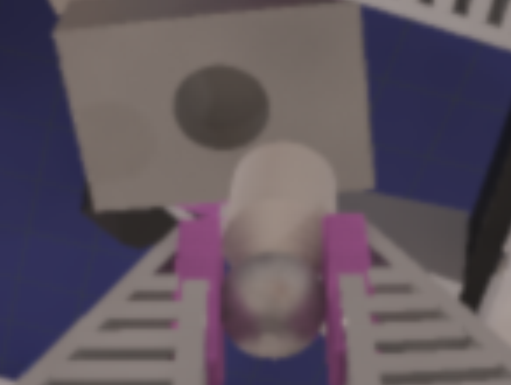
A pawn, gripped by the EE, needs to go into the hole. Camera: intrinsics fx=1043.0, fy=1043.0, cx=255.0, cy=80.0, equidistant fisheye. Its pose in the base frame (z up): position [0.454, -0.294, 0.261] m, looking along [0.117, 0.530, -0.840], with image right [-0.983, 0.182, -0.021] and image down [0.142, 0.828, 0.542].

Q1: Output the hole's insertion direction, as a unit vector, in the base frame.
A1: [0.00, 0.10, -0.99]

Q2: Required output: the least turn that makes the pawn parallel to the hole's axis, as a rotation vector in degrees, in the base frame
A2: [0, -2, 0]

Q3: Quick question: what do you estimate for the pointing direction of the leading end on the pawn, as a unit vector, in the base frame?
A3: [-0.04, 0.11, -0.99]

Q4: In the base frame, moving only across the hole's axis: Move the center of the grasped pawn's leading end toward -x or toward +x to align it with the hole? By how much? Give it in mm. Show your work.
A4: Move to the right ≈ -12.2 mm, along [-0.97, 0.25, 0.02]
Move further from the camera ≈ 1.2 mm, along [0.25, 0.96, 0.10]
x: -12.2 × -0.97 + 1.2 × 0.25 = 12.1 mm
Answer: +x, 12.1 mm

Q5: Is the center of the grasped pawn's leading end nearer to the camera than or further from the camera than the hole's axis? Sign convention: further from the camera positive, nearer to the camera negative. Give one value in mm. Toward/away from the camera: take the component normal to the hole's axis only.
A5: -1.2

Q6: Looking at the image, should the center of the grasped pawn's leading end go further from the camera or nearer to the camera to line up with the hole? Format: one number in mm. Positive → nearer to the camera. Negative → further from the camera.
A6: -1.2

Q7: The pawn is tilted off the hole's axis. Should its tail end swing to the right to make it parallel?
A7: Yes

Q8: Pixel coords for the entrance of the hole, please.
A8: (221, 108)

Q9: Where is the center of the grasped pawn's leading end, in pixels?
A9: (284, 185)

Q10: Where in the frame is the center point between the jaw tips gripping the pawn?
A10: (272, 254)

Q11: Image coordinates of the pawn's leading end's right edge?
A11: (333, 189)

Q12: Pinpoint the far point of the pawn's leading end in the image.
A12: (280, 224)

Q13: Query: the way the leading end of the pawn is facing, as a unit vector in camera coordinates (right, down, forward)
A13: [0.08, -0.45, 0.89]

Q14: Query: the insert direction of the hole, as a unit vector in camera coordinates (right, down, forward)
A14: [0.04, -0.46, 0.89]

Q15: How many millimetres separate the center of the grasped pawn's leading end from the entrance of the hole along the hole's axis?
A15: 26.5 mm

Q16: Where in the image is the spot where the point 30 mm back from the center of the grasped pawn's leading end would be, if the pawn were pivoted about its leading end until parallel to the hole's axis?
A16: (281, 299)

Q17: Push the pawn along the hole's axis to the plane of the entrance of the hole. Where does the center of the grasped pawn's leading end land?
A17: (286, 108)

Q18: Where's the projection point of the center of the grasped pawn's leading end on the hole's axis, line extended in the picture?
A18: (210, 185)
